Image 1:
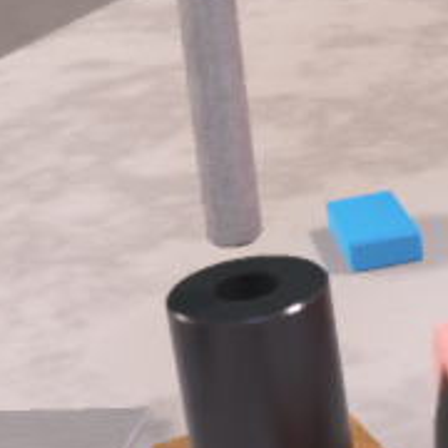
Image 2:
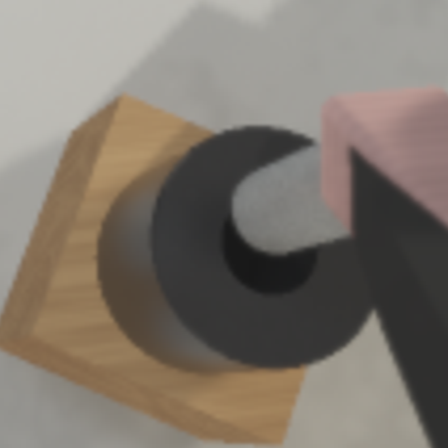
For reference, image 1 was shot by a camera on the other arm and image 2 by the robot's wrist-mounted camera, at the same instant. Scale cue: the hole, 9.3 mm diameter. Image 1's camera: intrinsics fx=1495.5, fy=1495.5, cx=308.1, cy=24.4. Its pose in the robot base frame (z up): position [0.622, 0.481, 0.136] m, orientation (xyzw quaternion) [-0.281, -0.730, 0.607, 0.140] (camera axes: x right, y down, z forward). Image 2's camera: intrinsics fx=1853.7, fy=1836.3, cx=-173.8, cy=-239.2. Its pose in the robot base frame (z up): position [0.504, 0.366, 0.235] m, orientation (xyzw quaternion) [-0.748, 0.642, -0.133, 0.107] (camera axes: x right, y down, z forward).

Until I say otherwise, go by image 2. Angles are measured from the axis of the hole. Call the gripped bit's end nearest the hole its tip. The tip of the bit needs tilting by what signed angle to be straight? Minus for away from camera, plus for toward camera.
+3°
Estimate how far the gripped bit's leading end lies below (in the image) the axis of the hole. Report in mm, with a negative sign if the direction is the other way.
-2.8
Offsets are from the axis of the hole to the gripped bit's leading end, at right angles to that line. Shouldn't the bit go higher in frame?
No
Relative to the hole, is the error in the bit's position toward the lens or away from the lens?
Toward the lens
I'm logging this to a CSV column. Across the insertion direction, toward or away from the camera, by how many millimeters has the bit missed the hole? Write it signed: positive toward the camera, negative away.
1.3
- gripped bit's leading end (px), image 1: [235, 239]
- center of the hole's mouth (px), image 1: [246, 286]
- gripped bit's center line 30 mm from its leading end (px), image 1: [208, 21]
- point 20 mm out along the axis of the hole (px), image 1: [224, 147]
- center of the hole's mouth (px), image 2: [269, 244]
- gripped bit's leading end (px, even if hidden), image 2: [271, 211]
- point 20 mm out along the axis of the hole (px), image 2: [337, 225]
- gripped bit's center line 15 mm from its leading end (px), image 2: [316, 195]
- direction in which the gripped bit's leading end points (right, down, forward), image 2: [-0.02, 0.32, 0.95]
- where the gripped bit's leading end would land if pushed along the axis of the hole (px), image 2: [246, 219]
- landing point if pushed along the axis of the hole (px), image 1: [244, 295]
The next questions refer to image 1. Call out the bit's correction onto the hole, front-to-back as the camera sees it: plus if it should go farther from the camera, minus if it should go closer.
+3.0 mm
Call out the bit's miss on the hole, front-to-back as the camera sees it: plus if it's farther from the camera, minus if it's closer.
-3.0 mm
